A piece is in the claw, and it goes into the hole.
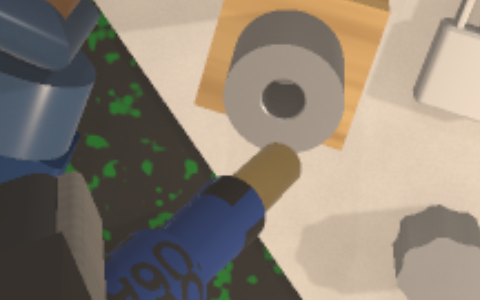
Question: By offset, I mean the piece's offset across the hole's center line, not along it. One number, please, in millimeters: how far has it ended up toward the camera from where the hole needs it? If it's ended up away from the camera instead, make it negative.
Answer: +4.0 mm

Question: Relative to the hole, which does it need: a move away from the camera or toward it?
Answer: away

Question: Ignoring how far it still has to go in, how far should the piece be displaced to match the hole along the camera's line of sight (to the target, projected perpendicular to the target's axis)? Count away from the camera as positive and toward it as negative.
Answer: +4.0 mm

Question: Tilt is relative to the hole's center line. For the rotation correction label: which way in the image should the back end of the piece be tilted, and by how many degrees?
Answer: Right, 20.4°

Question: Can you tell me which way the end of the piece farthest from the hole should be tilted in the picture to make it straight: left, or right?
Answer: Right

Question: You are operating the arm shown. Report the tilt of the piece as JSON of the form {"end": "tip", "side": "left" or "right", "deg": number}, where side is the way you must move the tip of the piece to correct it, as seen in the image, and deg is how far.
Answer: {"end": "tip", "side": "left", "deg": 20.4}

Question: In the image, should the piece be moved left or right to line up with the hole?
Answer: Left
